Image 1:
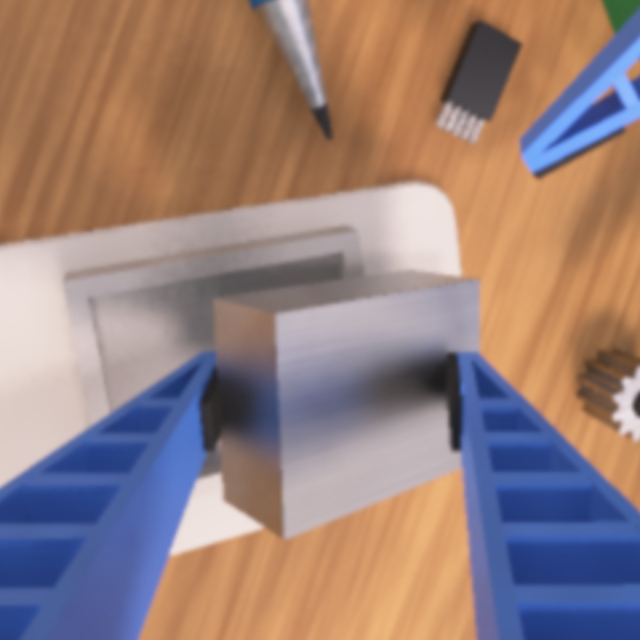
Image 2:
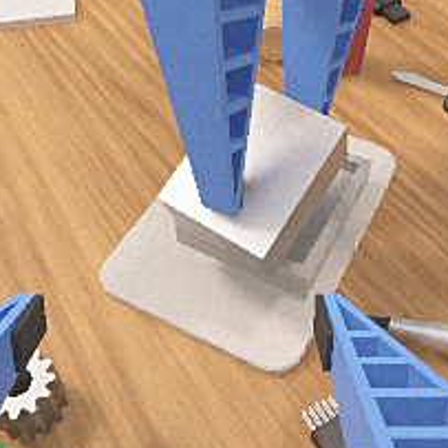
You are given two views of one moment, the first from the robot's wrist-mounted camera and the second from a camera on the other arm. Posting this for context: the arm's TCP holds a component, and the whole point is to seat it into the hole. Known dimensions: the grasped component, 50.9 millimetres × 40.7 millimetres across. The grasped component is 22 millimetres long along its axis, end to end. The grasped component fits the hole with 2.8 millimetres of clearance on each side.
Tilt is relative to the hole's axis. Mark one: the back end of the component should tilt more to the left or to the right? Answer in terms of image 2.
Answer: right
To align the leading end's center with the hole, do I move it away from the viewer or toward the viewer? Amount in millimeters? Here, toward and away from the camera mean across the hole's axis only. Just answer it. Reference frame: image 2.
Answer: 15 mm away
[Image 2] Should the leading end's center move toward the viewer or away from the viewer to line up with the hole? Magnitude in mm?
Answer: 15 mm away
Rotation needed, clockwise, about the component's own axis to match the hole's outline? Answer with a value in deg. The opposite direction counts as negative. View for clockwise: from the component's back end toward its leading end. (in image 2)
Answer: -7
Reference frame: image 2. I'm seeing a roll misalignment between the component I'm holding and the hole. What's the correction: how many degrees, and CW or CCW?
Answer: 7° CCW
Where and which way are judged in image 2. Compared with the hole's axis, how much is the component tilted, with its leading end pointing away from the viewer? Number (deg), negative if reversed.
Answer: 20
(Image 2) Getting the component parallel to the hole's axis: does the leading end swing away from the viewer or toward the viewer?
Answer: Toward
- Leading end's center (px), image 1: [325, 374]
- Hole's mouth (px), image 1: [239, 371]
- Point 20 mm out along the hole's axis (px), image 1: [252, 398]
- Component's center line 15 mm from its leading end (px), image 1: [368, 388]
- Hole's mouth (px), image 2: [278, 189]
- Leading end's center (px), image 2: [261, 188]
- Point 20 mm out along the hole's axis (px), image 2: [281, 152]
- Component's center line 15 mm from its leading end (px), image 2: [255, 171]
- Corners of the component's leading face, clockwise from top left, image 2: [252, 109], [348, 156], [271, 277], [176, 220]
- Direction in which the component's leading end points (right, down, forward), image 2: [0.16, 0.36, 0.92]
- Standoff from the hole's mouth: 17 mm
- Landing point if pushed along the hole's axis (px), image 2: [260, 218]
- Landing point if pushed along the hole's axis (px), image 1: [308, 354]
